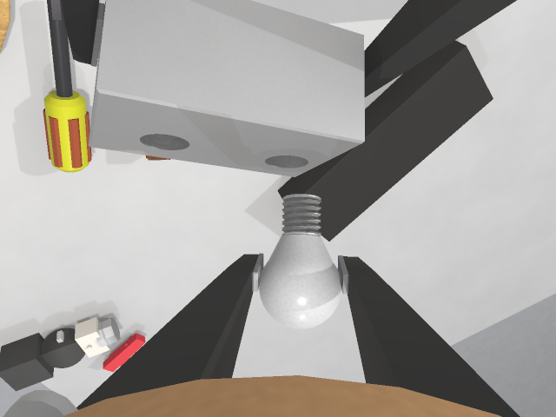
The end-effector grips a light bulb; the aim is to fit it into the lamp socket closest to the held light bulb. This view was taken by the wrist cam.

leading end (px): (301, 197)
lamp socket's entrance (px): (286, 162)
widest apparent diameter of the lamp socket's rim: 43 px
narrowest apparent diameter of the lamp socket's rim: 13 px
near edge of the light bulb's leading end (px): (302, 193)
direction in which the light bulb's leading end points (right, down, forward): [0.03, -0.98, 0.19]
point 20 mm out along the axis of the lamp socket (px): (284, 226)
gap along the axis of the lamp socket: 11.1 mm
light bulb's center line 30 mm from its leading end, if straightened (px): (299, 299)
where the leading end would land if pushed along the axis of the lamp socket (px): (302, 162)

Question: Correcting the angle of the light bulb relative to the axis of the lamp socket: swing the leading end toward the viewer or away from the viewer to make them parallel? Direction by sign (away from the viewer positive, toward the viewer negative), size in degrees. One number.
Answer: 0
